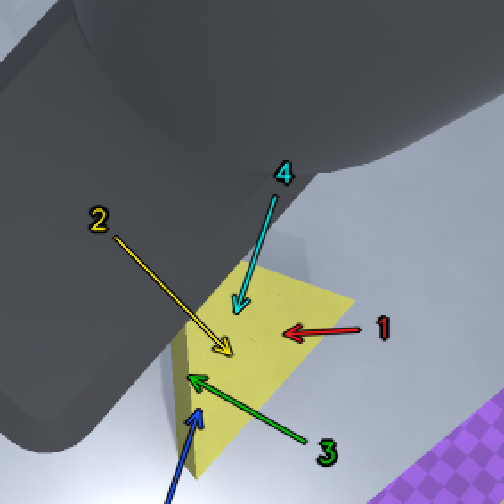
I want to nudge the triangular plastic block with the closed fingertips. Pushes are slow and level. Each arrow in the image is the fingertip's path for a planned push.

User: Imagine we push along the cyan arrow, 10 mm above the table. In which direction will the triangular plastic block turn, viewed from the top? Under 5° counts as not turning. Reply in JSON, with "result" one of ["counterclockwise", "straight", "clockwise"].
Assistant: {"result": "straight"}
